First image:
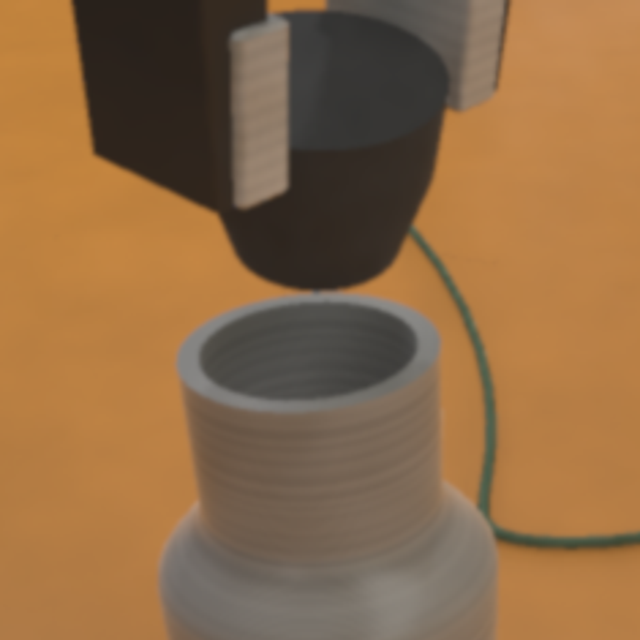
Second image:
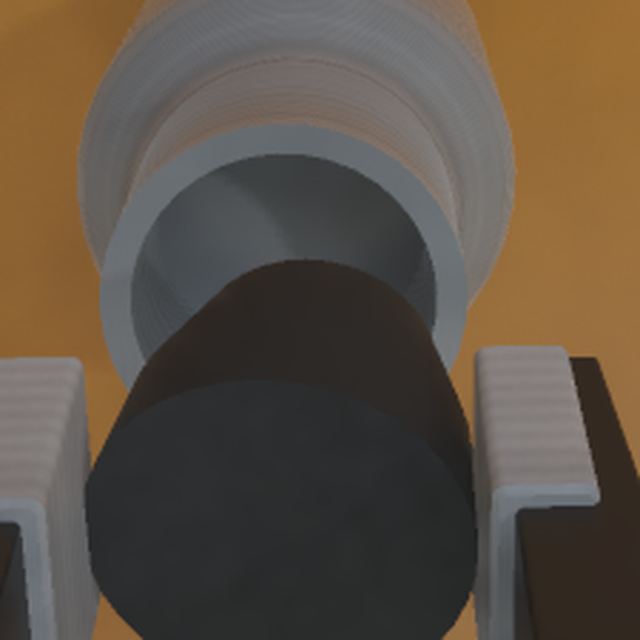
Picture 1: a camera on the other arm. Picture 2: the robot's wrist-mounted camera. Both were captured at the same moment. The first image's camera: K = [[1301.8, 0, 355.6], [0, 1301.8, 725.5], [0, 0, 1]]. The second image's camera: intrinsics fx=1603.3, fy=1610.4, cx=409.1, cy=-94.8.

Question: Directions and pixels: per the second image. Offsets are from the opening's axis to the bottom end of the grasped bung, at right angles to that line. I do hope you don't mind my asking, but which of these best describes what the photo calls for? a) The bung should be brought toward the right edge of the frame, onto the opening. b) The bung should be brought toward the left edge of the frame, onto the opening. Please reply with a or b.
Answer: b
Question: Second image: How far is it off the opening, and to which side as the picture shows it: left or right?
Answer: 3.4 mm to the right
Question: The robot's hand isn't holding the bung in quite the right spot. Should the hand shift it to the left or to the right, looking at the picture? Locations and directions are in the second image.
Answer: It should shift it to the left.
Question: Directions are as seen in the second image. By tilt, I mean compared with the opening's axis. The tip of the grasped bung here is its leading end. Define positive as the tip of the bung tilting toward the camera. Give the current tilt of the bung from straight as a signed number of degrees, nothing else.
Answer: 13.3
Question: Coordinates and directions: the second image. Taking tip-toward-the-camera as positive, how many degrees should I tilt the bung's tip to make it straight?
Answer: -13.3 degrees
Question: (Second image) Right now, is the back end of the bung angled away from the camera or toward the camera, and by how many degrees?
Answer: Away from the camera, 13.3 degrees
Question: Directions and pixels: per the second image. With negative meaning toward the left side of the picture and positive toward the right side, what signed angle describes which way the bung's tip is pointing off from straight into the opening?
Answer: +5.2°
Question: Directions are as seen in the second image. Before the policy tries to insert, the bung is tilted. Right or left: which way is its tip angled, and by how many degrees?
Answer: Right, 5.2 degrees
